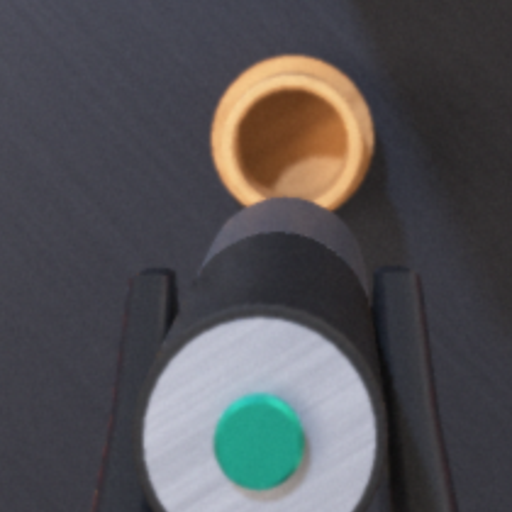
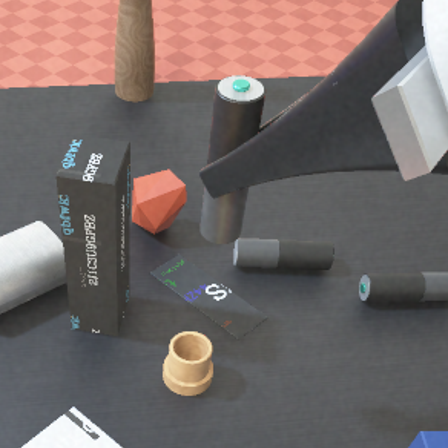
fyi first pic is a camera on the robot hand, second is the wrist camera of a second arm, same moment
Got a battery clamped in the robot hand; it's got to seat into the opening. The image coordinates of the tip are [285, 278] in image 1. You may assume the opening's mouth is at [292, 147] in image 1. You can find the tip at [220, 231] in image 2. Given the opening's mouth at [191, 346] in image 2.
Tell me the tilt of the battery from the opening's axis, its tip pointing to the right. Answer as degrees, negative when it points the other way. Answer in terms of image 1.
+1
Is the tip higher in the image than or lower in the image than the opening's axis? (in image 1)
Lower
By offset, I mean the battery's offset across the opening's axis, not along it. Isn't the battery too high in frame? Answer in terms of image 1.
No
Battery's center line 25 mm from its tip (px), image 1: [275, 339]
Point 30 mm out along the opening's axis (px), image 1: [291, 170]
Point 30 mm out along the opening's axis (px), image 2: [197, 296]
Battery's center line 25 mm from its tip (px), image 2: [229, 167]
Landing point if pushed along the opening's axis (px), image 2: [201, 353]
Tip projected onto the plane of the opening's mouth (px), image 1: [288, 190]
